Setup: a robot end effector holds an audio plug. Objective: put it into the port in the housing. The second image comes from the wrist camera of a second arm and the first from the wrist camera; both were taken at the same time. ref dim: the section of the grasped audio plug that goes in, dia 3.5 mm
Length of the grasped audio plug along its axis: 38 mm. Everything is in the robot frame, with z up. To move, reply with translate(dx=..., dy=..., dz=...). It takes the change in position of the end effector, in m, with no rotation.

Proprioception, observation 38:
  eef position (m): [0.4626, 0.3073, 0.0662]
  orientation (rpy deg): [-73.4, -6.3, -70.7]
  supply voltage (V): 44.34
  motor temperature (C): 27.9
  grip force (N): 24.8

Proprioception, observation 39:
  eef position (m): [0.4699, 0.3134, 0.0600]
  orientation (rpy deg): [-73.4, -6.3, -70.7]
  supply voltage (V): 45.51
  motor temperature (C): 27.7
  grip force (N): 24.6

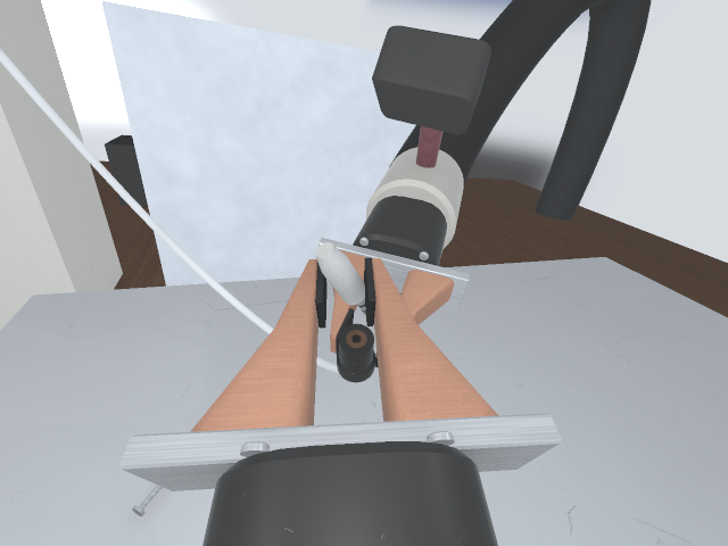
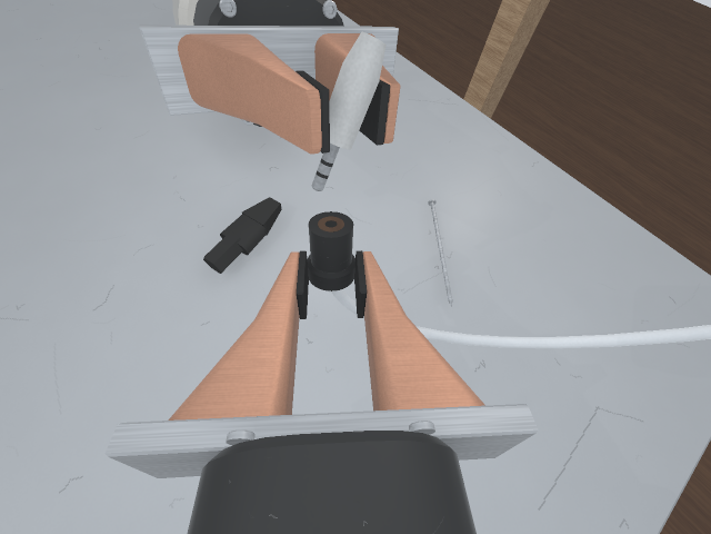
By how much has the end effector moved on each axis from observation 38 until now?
[0.0073, 0.0061, -0.0062]
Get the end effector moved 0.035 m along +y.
translate(dx=0.0000, dy=0.0350, dz=0.0000)
